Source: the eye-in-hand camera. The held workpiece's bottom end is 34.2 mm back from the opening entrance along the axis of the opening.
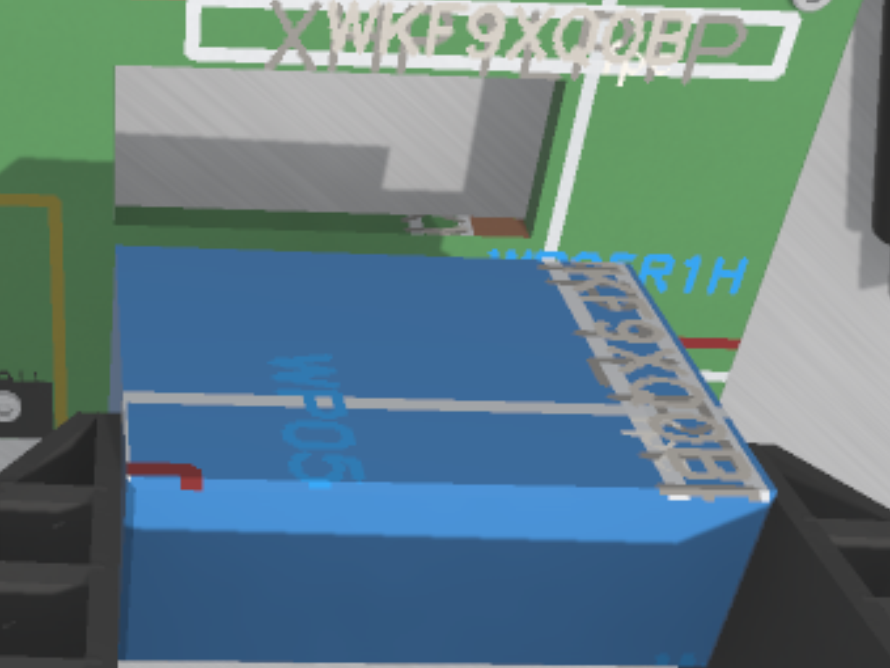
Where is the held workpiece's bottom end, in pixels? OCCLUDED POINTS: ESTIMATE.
x=361, y=335
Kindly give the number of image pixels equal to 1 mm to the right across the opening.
9.7
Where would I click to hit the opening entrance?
x=331, y=155
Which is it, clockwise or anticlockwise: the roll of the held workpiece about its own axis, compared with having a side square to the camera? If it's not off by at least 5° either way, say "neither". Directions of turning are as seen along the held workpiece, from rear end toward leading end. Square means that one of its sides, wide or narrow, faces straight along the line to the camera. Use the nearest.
Clockwise
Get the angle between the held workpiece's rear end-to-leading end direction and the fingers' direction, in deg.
6°
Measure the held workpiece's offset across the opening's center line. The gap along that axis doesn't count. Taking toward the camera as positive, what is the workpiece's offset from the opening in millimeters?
0.6 mm
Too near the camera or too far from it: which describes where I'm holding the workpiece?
Too near the camera.
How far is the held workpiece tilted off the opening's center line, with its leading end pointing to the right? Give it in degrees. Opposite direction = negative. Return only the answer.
-4
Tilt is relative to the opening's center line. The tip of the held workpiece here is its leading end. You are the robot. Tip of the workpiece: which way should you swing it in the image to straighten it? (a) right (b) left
a
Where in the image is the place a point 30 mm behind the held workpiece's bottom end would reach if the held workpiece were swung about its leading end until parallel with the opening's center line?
x=397, y=571
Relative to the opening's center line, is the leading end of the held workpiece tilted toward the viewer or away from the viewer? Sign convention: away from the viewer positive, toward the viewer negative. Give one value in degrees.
4
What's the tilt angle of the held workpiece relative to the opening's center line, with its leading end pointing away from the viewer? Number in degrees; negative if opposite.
4
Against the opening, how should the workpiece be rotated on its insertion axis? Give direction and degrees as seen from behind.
Anticlockwise 2°
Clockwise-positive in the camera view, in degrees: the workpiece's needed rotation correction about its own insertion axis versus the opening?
-2°
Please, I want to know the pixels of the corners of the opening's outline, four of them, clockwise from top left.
x=114, y=64, x=567, y=79, x=531, y=237, x=114, y=224
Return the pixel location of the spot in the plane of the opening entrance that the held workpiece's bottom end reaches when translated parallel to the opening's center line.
x=333, y=149
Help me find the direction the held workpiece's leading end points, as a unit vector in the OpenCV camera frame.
[-0.06, -0.63, 0.77]
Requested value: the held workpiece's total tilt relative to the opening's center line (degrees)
6°
